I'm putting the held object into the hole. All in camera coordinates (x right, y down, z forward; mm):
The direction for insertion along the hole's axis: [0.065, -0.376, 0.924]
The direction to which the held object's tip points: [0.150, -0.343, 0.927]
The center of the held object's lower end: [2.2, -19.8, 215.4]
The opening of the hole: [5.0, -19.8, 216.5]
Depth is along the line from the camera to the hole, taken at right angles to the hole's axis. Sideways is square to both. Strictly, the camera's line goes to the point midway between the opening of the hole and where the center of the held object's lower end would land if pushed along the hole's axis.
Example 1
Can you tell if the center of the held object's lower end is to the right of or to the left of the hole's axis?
left
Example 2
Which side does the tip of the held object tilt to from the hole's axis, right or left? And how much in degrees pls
right, 5 degrees
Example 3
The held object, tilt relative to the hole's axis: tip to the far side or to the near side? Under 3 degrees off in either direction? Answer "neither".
neither
